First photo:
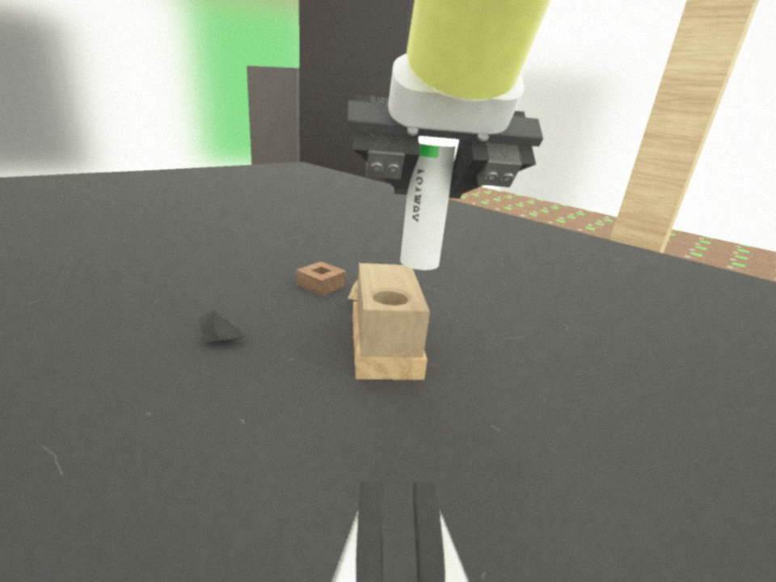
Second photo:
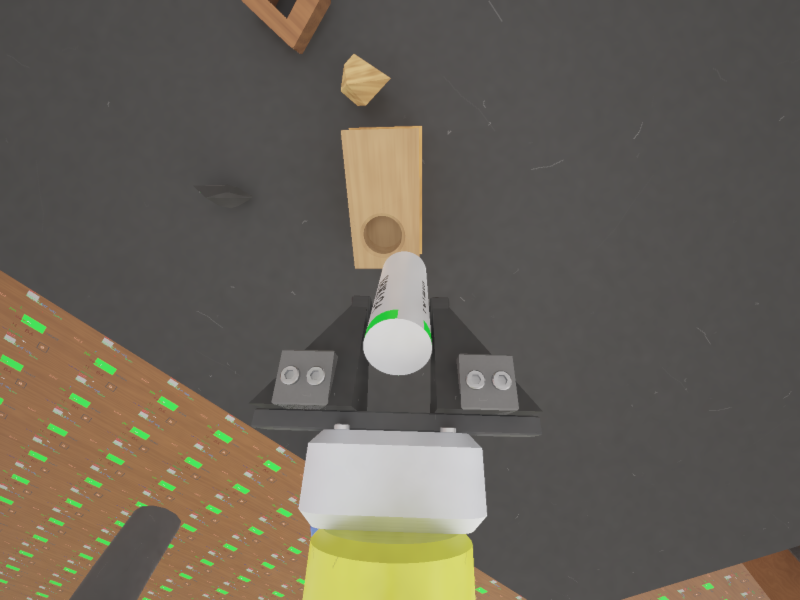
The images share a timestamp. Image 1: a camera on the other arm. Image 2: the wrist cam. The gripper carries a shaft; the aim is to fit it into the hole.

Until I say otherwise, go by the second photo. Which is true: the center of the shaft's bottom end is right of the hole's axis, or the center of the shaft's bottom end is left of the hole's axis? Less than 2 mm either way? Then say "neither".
right
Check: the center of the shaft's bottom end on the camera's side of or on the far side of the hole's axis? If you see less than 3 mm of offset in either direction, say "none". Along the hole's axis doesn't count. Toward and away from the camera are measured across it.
far side
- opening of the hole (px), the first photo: (390, 295)
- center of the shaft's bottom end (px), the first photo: (419, 262)
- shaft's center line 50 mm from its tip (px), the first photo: (429, 180)
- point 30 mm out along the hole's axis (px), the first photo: (394, 253)
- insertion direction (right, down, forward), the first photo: [-0.09, 0.90, 0.42]
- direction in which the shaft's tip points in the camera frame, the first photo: [-0.09, 0.90, 0.42]
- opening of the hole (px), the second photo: (382, 236)
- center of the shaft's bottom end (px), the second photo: (404, 272)
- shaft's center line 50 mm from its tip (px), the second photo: (400, 318)
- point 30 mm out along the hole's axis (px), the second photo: (377, 251)
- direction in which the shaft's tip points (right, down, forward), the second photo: [0.03, -0.45, 0.89]
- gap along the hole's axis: 29.4 mm
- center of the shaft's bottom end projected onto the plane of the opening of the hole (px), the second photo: (405, 254)
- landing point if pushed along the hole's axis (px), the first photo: (414, 304)
